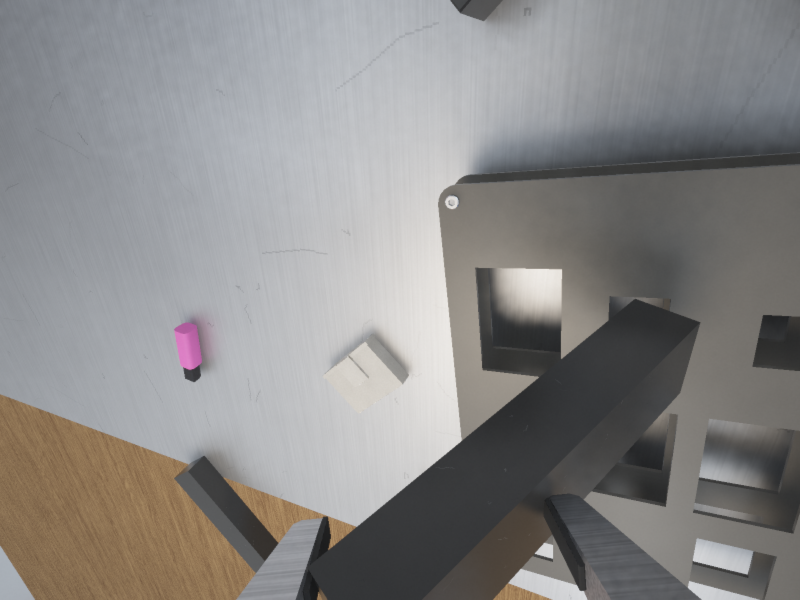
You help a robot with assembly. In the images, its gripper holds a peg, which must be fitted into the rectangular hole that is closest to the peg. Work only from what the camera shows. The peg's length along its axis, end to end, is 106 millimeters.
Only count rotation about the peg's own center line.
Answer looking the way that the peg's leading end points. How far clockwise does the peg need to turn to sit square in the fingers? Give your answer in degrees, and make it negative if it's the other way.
2.0
